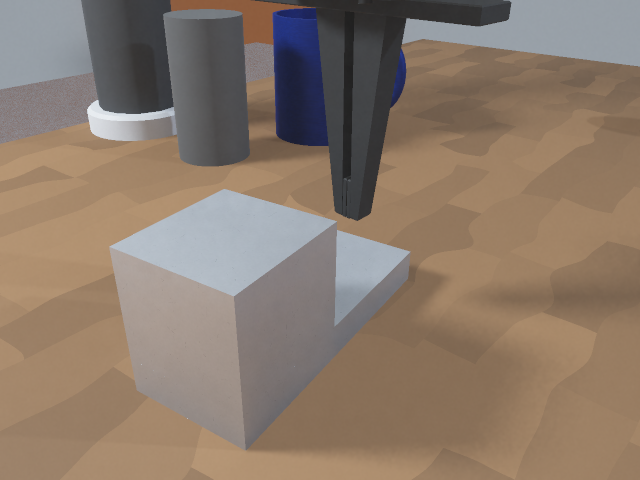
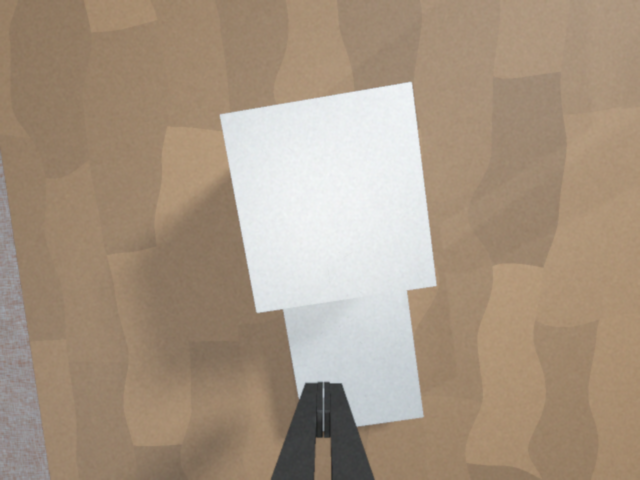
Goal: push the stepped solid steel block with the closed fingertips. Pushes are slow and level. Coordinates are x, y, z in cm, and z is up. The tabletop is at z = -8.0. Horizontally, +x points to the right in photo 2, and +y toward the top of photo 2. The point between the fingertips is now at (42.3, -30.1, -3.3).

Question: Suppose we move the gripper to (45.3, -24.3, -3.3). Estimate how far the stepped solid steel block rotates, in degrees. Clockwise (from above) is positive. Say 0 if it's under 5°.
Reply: -14
